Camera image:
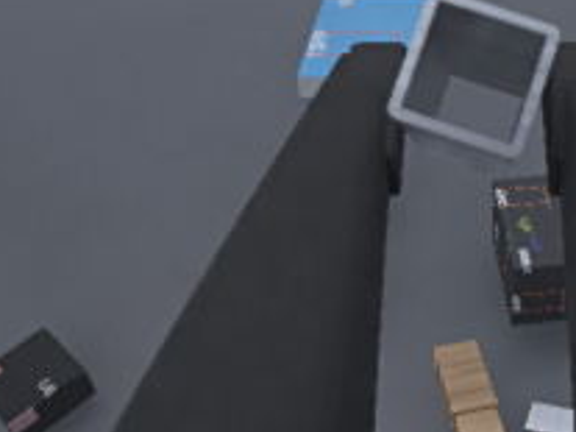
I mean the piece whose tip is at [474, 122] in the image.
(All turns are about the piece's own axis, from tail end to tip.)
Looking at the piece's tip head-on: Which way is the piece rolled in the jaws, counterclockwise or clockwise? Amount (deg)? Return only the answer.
counterclockwise, 19 degrees
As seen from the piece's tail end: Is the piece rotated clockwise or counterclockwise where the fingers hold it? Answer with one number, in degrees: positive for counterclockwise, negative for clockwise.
-19
